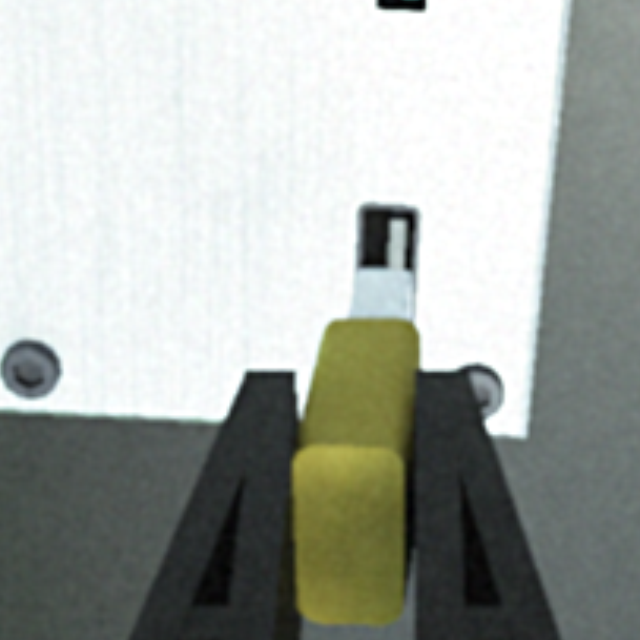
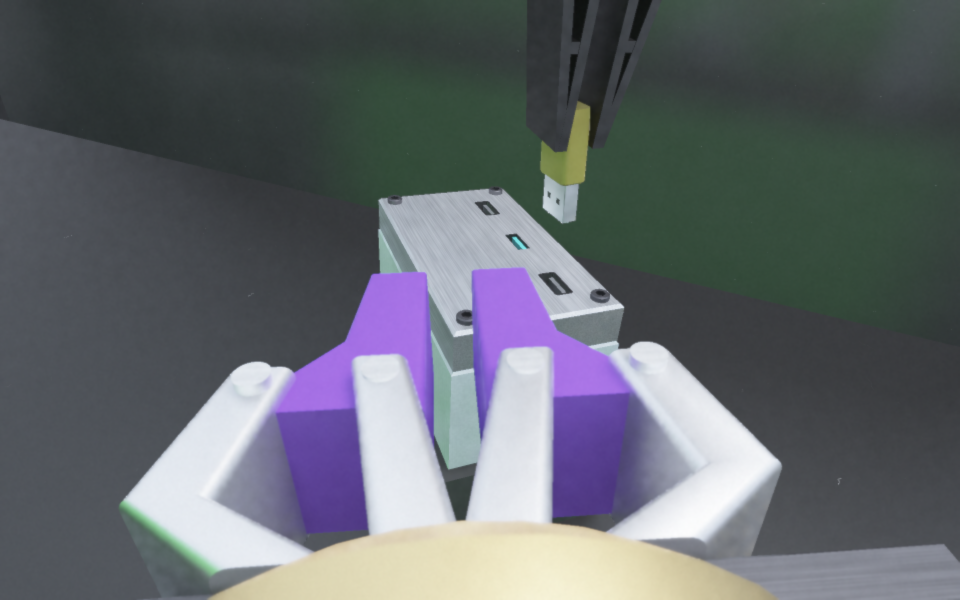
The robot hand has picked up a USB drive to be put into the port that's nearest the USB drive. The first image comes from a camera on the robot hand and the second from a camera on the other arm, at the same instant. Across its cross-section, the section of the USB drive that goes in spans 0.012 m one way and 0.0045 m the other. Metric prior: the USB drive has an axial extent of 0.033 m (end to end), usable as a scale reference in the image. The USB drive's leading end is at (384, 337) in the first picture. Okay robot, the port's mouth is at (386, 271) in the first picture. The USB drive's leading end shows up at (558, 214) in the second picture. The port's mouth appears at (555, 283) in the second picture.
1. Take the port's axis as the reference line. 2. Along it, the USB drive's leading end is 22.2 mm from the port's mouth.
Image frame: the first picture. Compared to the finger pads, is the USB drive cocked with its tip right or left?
right

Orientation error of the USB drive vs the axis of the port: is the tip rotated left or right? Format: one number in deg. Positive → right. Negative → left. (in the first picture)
3

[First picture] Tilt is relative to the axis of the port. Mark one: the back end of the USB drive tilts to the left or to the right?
left

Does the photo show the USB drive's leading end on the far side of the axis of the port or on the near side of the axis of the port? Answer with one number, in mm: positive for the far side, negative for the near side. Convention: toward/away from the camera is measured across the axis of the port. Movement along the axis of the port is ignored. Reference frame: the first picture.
-3.2

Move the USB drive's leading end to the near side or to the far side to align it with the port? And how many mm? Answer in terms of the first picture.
3.2 mm to the far side

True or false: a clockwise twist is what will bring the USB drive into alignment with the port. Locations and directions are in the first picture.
True

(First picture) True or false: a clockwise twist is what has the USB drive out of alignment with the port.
False
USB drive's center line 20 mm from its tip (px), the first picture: (364, 448)
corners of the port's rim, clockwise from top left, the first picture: (362, 207), (416, 209), (408, 334), (356, 331)
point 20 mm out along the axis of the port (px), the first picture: (383, 360)
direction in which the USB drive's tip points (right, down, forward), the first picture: [0.06, -0.50, 0.87]
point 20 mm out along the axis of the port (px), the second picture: (563, 225)
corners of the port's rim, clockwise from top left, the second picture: (539, 274), (553, 272), (571, 292), (556, 294)
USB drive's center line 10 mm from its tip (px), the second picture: (561, 183)
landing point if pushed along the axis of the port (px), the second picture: (550, 278)
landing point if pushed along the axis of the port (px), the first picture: (386, 239)

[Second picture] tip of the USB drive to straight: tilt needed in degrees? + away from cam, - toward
-2°
